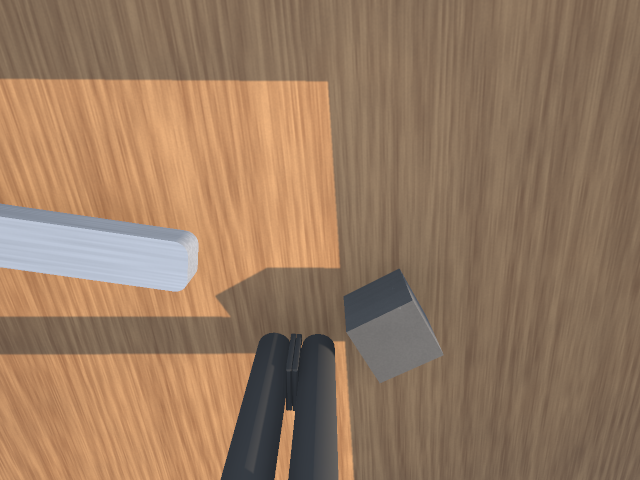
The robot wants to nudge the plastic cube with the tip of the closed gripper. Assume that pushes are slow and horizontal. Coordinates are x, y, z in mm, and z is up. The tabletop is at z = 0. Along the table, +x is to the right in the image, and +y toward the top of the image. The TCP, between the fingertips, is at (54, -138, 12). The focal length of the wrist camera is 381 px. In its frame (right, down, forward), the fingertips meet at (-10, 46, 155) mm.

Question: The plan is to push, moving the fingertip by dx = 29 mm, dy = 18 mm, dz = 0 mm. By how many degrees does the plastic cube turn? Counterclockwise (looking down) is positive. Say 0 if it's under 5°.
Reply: -30

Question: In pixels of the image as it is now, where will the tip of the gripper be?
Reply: (368, 315)

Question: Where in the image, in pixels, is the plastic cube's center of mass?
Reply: (390, 323)

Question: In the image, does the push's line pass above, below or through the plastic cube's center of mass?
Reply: Above it
